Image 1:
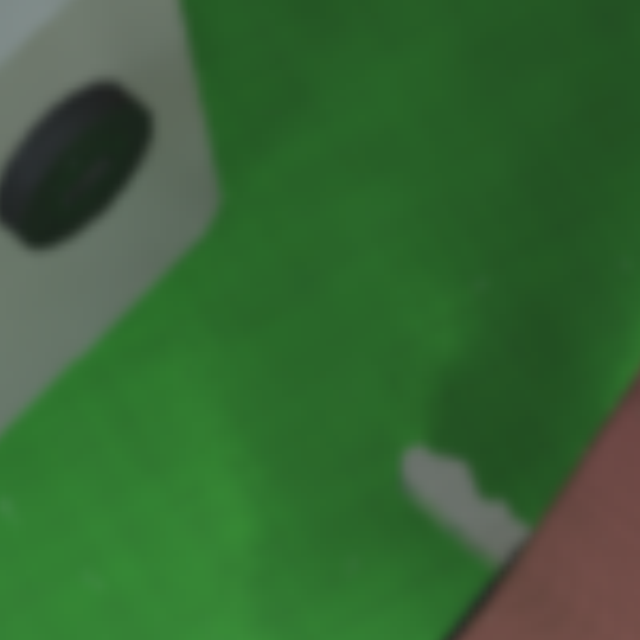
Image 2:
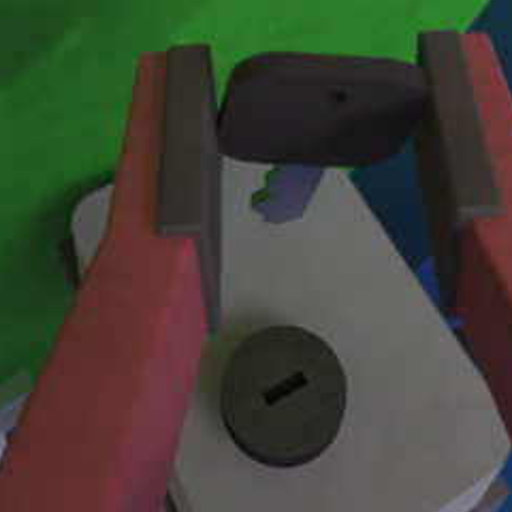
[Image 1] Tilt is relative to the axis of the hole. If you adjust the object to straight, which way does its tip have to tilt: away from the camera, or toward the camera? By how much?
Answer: Toward the camera, 10 degrees
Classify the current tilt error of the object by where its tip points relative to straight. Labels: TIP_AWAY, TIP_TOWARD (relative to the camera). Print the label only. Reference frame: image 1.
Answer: TIP_AWAY
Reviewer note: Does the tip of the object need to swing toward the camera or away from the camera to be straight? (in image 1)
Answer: The tip needs to swing 10° toward the camera.
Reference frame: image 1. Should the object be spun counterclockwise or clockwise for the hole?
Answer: Counterclockwise
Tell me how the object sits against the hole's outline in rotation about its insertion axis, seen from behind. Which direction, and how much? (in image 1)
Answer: Clockwise, 27 degrees
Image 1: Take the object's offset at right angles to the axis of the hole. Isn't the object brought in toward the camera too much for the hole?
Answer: No
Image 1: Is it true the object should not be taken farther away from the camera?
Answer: Yes
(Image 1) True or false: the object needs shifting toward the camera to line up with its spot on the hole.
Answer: True
